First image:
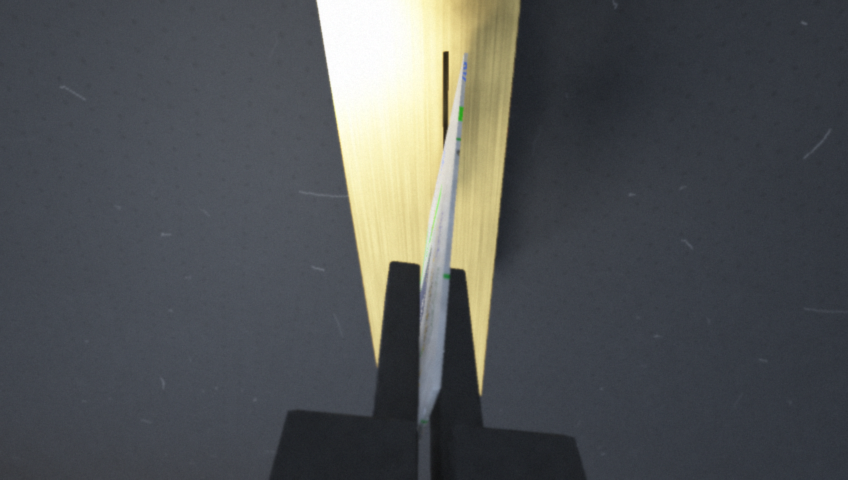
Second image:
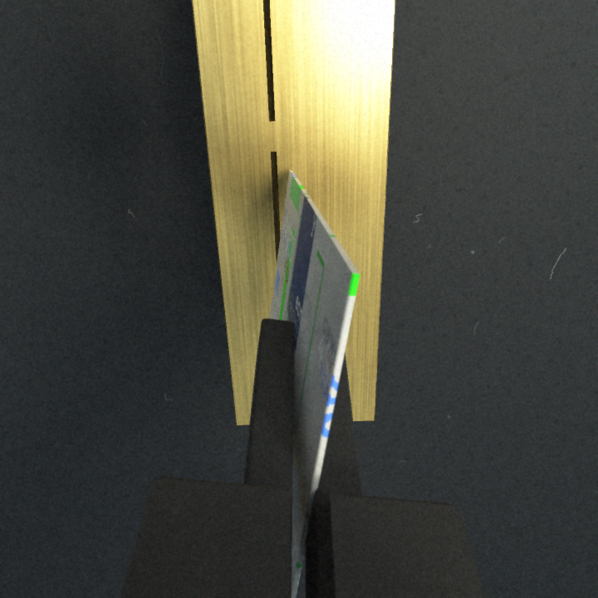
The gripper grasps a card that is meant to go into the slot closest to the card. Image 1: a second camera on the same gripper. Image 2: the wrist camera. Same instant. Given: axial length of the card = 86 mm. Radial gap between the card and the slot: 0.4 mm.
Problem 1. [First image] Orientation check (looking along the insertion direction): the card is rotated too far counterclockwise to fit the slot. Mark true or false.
False
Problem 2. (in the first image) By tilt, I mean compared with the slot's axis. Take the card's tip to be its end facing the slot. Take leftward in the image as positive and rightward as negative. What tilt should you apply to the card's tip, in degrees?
5°
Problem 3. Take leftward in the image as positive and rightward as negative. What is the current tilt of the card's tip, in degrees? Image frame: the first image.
-5°
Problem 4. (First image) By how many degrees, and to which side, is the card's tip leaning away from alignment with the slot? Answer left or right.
5 degrees, right
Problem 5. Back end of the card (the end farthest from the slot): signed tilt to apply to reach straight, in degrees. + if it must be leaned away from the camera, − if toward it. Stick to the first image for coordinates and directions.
-4°
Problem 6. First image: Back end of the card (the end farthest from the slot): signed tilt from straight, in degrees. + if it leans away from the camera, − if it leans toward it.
4°
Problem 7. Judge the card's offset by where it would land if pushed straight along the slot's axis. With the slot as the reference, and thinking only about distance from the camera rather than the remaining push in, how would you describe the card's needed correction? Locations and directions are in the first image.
Further from the camera
